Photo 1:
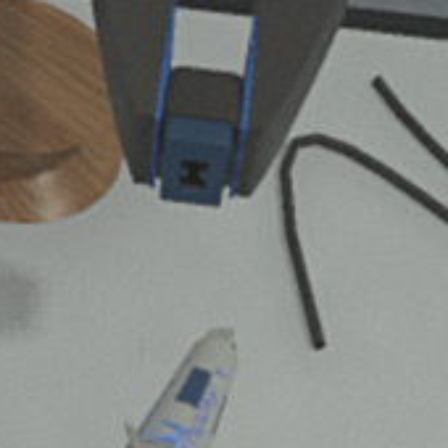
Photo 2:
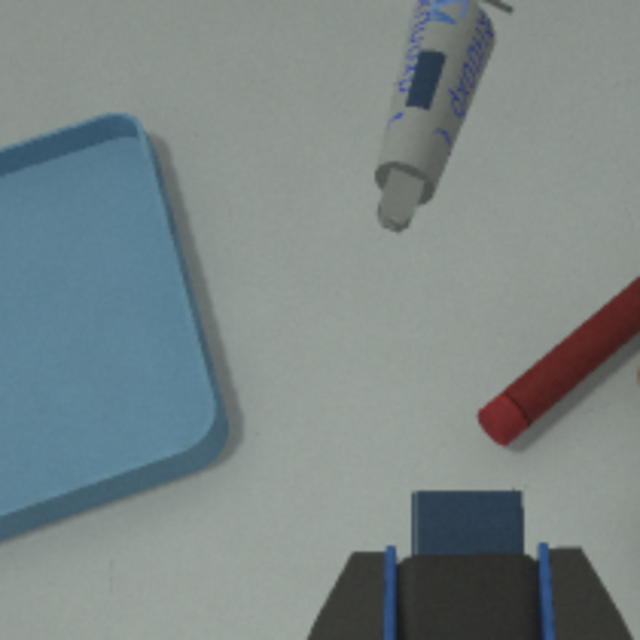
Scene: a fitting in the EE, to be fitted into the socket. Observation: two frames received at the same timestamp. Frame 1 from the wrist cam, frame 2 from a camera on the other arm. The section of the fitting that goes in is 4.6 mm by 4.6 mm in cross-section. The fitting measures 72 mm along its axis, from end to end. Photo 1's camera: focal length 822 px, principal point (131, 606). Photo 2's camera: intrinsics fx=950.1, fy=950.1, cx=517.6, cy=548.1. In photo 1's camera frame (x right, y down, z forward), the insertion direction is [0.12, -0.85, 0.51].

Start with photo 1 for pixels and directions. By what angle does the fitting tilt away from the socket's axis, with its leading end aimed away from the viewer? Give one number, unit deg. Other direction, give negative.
1

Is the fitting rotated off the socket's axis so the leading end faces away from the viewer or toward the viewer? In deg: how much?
1 degree away

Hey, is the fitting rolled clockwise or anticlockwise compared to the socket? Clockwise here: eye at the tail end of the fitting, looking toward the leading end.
Anticlockwise

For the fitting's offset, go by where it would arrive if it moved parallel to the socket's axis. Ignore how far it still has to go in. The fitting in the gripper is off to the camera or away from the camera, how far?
Away from the camera, 2.8 mm.

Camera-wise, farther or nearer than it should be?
Farther

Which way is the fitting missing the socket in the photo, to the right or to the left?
It's missing it to the right.

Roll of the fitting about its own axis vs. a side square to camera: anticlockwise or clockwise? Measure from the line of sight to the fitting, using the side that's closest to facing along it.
Anticlockwise
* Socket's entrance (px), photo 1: (193, 174)
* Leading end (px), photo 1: (226, 333)
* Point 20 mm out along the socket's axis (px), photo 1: (184, 239)
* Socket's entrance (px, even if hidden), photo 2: (467, 508)
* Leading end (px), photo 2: (391, 225)
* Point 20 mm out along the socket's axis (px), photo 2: (465, 354)
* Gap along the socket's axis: 40.2 mm
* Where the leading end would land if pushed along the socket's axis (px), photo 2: (388, 516)
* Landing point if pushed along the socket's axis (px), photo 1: (239, 192)
